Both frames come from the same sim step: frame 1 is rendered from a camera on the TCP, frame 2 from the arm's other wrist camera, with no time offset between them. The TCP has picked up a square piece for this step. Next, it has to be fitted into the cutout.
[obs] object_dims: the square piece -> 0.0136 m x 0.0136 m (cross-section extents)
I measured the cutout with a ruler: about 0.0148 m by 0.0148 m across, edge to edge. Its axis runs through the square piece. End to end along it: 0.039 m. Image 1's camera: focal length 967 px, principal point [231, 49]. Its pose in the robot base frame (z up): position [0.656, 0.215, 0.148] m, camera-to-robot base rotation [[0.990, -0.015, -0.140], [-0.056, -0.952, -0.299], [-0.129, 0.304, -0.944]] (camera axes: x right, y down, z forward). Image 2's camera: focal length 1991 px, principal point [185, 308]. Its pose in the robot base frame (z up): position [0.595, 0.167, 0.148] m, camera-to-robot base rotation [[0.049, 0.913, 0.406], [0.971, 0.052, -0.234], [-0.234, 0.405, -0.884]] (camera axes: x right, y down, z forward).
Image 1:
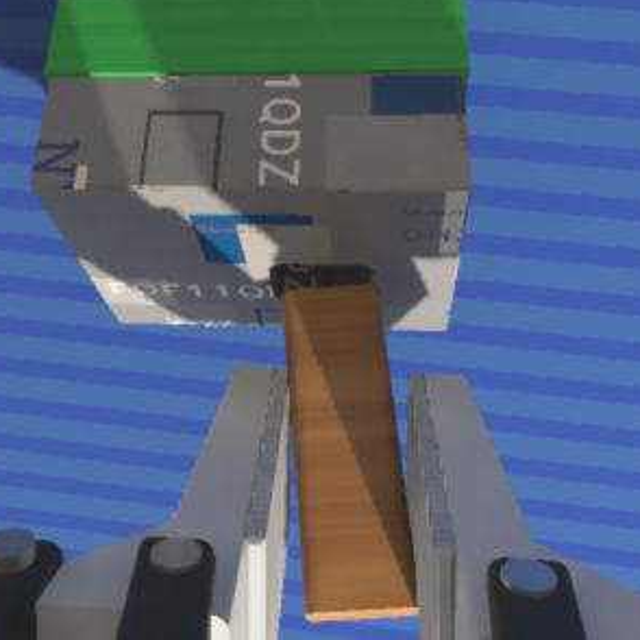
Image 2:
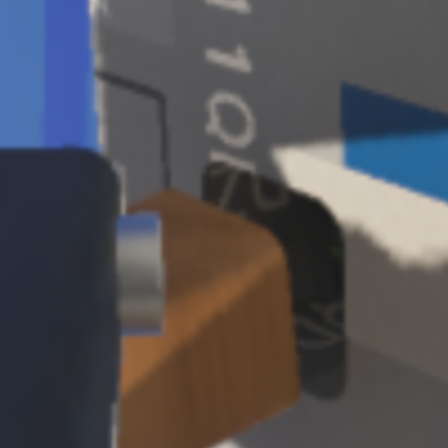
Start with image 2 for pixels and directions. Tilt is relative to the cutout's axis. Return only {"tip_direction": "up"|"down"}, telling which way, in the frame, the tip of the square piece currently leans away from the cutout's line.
{"tip_direction": "up"}

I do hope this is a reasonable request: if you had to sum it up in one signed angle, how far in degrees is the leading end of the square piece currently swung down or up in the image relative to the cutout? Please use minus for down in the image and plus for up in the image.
+5°

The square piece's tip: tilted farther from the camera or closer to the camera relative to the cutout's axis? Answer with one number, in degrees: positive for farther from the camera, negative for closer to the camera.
-4

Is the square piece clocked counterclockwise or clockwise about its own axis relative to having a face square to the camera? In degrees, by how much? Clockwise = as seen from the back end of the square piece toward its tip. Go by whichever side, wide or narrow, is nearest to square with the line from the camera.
34° clockwise

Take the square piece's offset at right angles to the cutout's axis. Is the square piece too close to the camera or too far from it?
Too far

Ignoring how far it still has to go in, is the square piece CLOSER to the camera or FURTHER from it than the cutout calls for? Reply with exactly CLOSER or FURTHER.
FURTHER

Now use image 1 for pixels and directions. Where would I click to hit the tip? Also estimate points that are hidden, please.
[330, 303]

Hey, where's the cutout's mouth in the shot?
[322, 283]

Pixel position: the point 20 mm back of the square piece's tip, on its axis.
[345, 451]

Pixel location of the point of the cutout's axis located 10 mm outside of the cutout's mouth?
[321, 353]

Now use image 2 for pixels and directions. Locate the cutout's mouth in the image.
[272, 280]

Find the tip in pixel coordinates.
[228, 296]

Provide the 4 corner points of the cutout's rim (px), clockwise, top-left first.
[199, 152], [343, 206], [347, 412], [208, 345]

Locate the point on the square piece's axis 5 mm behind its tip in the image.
[171, 324]

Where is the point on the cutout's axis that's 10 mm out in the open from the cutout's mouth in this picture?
[156, 322]

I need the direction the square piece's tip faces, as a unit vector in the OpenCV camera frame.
[0.78, -0.38, 0.50]

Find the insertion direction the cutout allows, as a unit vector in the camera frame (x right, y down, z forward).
[0.78, -0.29, 0.55]

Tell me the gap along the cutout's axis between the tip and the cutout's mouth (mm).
2

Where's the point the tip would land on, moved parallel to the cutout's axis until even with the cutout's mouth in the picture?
[253, 287]

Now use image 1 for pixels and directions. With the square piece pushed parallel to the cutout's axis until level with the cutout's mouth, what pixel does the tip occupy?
[330, 289]
